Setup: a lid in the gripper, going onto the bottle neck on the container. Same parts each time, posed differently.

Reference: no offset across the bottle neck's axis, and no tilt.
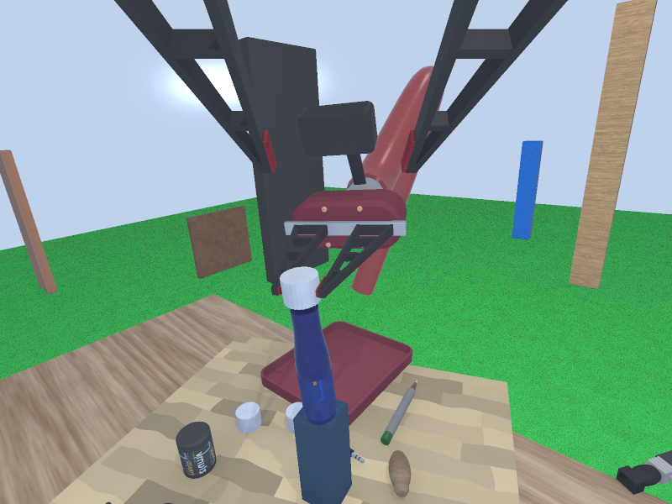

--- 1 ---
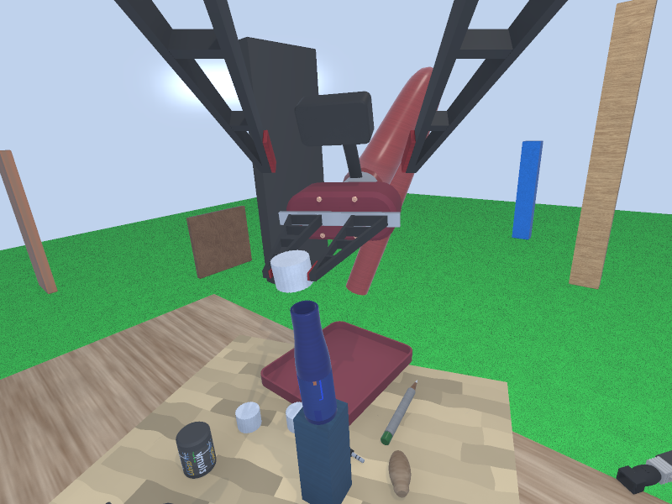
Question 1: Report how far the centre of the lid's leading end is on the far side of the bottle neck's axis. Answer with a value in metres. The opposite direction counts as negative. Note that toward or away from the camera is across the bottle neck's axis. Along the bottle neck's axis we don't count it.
0.0035
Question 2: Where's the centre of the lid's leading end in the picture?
(295, 282)
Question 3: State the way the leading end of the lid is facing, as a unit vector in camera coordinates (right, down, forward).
[0.14, 0.91, 0.39]
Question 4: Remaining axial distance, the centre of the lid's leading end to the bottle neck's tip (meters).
0.0181 m

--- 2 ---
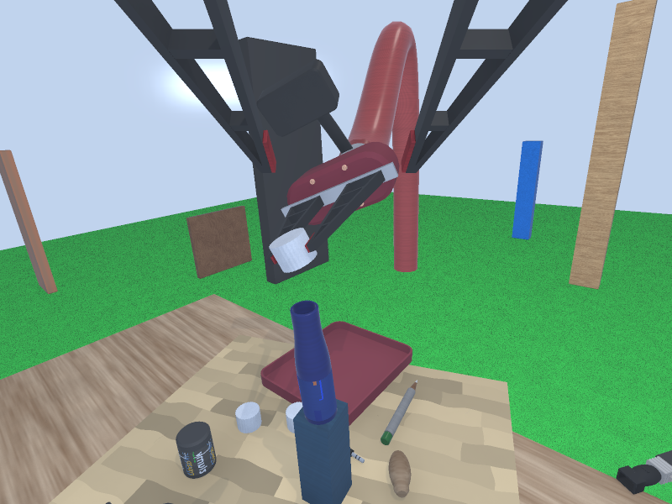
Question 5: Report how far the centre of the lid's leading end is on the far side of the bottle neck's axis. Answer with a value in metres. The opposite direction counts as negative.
0.0052
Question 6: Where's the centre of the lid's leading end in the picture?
(299, 261)
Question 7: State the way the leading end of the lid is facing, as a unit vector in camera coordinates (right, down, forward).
[0.43, 0.84, 0.34]
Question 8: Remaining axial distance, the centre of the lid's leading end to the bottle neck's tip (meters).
0.0323 m

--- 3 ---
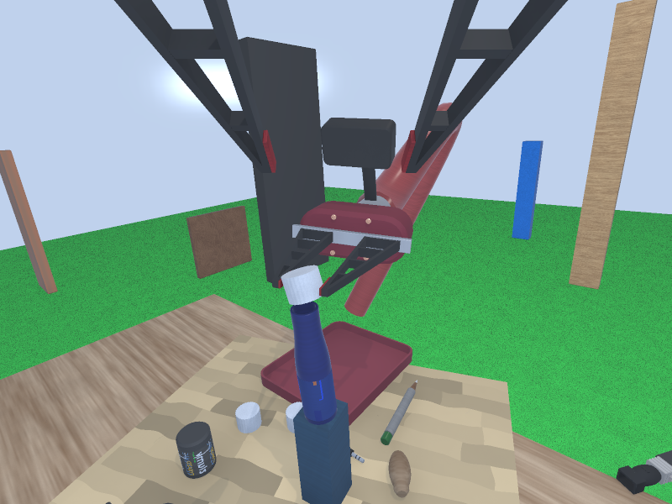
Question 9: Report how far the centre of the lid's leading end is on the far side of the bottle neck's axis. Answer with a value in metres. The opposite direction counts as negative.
0.0001
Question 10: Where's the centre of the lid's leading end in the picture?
(307, 297)
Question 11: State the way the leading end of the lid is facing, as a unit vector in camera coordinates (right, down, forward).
[0.27, 0.95, 0.17]
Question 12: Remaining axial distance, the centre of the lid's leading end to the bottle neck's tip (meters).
0.0076 m
